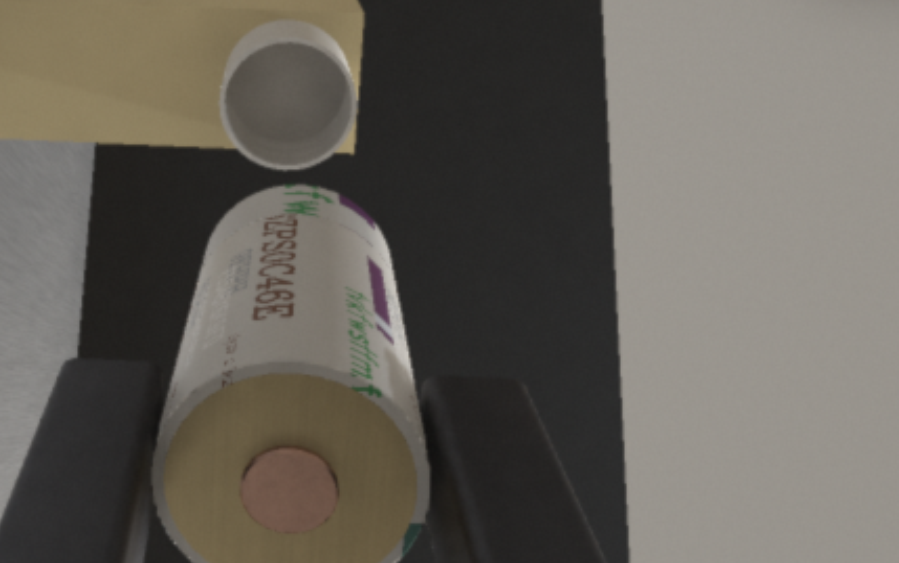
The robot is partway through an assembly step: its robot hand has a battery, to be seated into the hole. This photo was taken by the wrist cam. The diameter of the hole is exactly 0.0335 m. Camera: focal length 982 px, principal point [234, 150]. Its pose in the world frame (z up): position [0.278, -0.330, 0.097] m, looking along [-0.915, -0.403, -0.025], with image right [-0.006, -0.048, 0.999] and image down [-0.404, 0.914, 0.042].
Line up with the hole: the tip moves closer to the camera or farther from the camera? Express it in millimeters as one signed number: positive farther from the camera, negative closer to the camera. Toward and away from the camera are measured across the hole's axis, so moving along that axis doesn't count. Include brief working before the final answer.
Tip at [297, 272], hole at [288, 105]
Gap along the axis ≈ 90.5 mm
Pushed straight in, it lands at [288, 127]
Its miss has a component of 22.4 px farther from the camera
Scale that way ≈ 3.66 px/mm
Offset = 22.4 / 3.66 = 6.1 mm
Final answer: -6.1

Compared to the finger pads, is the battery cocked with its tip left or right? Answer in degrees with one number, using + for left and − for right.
-2

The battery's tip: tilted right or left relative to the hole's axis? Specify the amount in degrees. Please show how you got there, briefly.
Tip at [297, 272]
50 mm back along its center line: [291, 433]
If it were straight, that would be at [306, 438]
The difference has a component of 14.9 px left
At about 7.84 px/mm, that's 14.9 / 7.84 = 1.9 mm
Its tail end leans asin(1.9 / 50) = 2° that way, so its tip points right
Final answer: right, 2 degrees

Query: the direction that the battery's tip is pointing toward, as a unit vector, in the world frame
[-0.75, -0.65, 0.04]

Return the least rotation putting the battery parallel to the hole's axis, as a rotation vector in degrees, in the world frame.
[2, -2, 1]

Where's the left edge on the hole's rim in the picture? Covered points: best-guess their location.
[224, 108]

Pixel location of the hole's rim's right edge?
[351, 101]

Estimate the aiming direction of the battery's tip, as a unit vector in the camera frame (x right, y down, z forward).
[0.08, -0.29, 0.95]

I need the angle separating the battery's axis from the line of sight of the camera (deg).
24 degrees

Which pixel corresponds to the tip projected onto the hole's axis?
[296, 240]

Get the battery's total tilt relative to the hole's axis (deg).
2 degrees
